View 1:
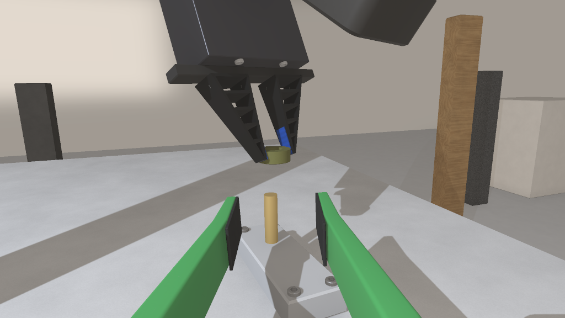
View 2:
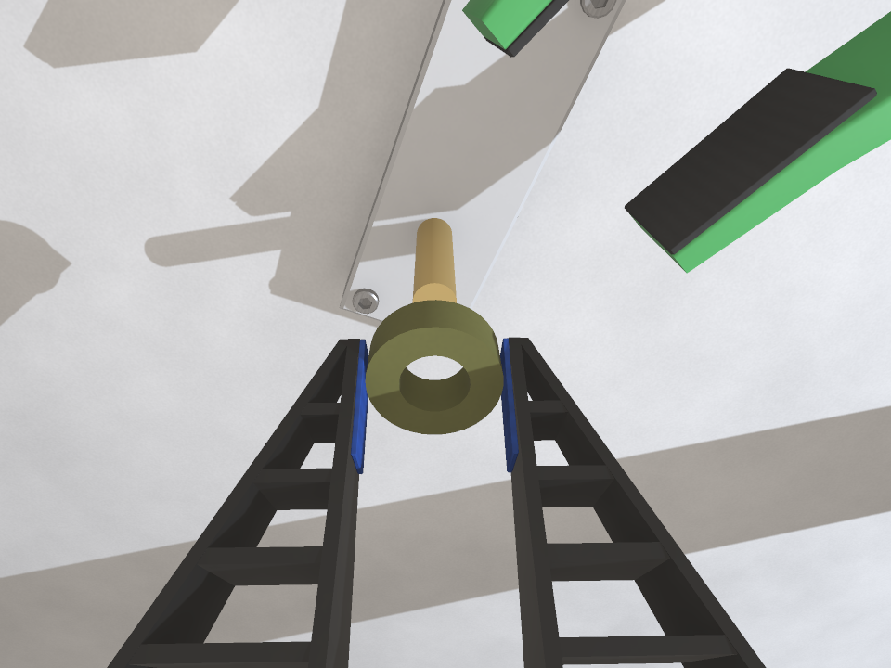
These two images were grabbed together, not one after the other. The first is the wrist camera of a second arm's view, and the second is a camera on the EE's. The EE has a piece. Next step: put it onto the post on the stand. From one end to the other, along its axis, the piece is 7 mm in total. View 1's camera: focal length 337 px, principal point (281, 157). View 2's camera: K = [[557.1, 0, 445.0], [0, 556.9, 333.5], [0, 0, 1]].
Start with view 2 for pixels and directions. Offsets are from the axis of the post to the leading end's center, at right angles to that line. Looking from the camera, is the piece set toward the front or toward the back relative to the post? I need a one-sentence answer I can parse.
It is set toward the front.

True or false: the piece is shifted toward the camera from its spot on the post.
True
